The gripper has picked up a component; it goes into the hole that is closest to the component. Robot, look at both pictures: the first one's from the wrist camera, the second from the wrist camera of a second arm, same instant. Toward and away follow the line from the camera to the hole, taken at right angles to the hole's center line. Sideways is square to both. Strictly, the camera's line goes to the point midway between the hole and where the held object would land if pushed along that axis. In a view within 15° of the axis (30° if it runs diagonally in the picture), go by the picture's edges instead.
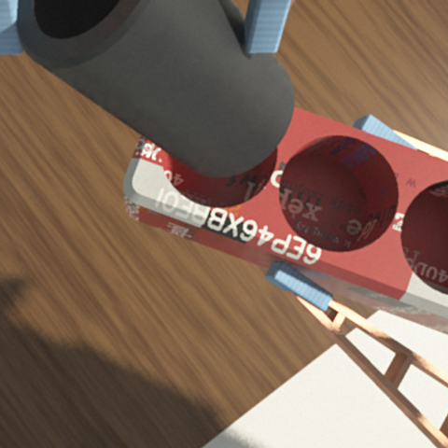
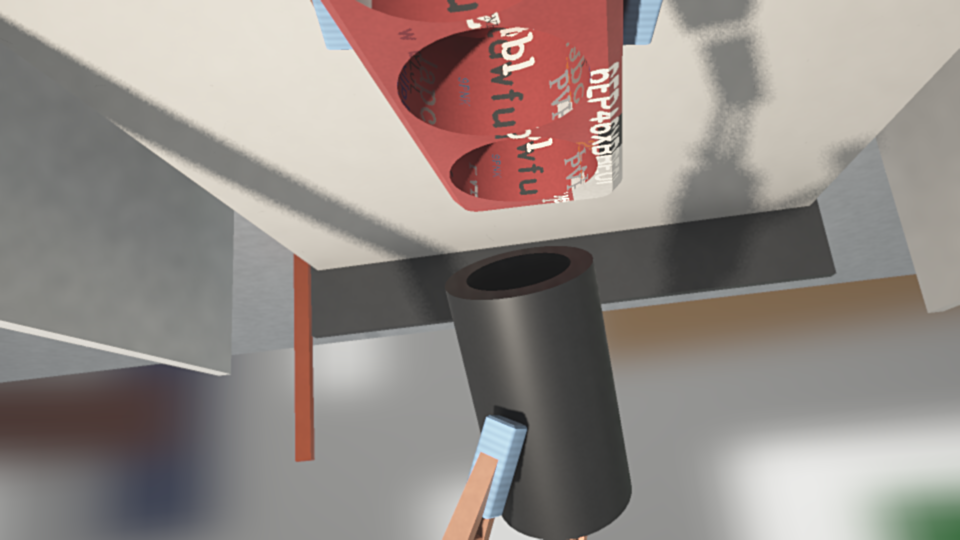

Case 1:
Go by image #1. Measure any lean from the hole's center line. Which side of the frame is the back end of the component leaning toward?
Left
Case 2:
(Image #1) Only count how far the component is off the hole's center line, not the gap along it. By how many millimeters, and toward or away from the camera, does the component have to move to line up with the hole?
2 mm toward the camera.
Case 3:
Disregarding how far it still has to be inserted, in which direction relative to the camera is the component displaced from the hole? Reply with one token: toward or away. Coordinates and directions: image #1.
away
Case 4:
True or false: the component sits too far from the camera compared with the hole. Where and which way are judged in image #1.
True
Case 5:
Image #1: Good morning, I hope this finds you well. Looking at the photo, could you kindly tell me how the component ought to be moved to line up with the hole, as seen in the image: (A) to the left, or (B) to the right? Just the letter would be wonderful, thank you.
B
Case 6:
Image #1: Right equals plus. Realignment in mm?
2 mm
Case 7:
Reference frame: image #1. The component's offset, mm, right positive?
-2 mm
